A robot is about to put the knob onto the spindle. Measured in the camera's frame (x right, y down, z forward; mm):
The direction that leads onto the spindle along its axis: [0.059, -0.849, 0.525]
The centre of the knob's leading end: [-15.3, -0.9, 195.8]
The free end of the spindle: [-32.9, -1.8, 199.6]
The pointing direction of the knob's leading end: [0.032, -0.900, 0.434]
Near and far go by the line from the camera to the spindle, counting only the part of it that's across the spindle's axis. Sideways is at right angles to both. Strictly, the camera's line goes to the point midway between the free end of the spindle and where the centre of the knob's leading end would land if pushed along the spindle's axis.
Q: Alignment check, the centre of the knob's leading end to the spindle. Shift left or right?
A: left
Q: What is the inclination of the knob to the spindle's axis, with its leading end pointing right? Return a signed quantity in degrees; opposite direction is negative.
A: -3
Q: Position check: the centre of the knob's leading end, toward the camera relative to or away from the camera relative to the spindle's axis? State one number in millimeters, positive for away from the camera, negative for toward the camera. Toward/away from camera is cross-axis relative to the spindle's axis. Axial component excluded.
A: -6
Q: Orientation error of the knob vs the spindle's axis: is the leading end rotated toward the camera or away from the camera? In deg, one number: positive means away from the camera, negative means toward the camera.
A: -6
